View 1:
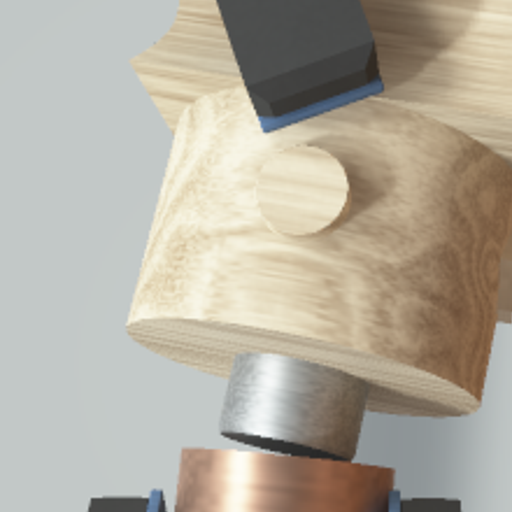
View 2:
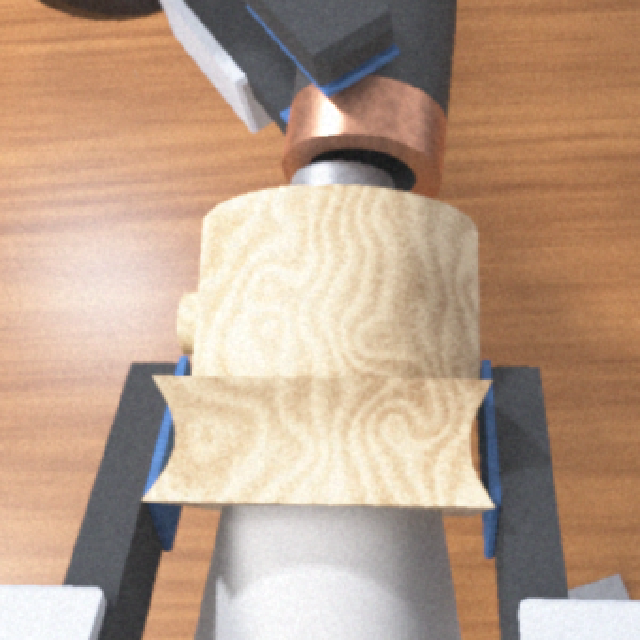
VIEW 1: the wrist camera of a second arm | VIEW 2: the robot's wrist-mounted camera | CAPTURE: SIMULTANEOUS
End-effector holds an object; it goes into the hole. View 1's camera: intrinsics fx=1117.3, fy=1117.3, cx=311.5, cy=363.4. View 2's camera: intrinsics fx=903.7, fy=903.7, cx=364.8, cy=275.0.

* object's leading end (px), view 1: x=285, y=447
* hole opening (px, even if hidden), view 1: x=288, y=459
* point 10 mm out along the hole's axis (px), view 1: x=296, y=380
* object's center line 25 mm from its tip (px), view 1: x=328, y=255
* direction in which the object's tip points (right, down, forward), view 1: [-0.21, 0.96, -0.18]
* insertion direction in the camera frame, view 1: [-0.10, 0.99, -0.12]
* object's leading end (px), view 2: x=342, y=181
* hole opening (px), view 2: x=361, y=175
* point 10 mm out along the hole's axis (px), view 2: x=355, y=230
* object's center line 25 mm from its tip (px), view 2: x=338, y=327
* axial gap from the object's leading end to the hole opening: 1.2 mm
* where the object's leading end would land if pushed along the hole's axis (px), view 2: x=343, y=174
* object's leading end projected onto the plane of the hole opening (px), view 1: x=284, y=458
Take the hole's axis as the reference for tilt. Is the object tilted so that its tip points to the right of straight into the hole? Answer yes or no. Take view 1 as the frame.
no
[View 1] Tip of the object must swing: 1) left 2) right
2
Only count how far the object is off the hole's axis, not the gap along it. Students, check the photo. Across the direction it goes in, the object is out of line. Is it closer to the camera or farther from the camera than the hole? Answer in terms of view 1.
Closer
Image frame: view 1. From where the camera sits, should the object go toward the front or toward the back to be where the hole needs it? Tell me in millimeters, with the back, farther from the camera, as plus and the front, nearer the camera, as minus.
+3.0 mm
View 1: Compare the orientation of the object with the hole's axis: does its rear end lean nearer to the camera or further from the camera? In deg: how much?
further, 3°
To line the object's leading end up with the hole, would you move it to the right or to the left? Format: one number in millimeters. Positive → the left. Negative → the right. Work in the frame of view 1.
-0.6
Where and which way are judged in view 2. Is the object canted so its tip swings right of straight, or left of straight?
Left
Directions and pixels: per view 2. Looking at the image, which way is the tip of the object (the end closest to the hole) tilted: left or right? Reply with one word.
left
